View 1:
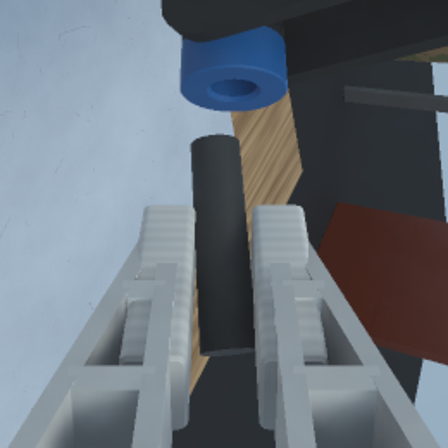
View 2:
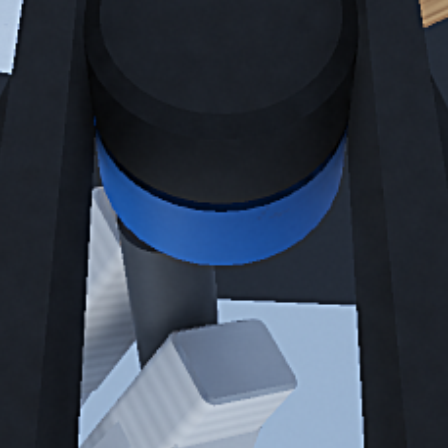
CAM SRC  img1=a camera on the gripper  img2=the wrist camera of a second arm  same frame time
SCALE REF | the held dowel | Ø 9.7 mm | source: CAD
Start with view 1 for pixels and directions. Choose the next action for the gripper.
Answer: Swing the held dowel's rear end 4.2 deg to the left, pivoting on its tip. Shift the held dowel 3.9 mm to the right and 4.7 mm further from the camera. Then guide it straight in.
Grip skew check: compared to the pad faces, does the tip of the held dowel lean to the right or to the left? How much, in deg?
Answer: 4.2 deg left
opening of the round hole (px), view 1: (233, 91)
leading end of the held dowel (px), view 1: (215, 143)
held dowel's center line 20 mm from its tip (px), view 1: (222, 254)
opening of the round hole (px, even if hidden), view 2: (221, 157)
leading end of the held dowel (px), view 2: (163, 212)
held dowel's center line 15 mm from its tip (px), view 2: (171, 285)
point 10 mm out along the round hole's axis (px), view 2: (221, 207)
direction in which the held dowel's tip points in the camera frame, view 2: [-0.04, -0.62, -0.78]
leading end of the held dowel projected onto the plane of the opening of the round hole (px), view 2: (159, 146)
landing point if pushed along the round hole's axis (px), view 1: (215, 81)
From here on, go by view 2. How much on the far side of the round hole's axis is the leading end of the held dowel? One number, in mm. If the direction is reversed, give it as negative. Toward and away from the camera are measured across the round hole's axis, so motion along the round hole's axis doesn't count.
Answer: +1.5
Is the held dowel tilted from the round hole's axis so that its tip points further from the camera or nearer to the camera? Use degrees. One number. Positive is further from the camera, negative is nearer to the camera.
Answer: +3.8
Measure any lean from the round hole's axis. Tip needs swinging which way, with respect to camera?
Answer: Toward the camera.
